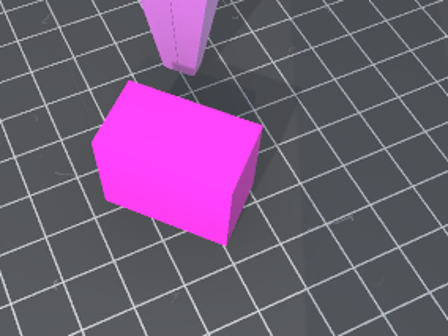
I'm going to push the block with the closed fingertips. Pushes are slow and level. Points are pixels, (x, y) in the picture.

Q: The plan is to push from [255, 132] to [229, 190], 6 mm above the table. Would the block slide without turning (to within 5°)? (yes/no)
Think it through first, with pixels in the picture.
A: In the picture, it goes mostly down.
The center of mass is at [178, 165]. Projected to the push's height, it's at [179, 185].
The push's line passes right of the center of mass.
Pushing down, right of the center of mass, turns it clockwise.
Answer: no
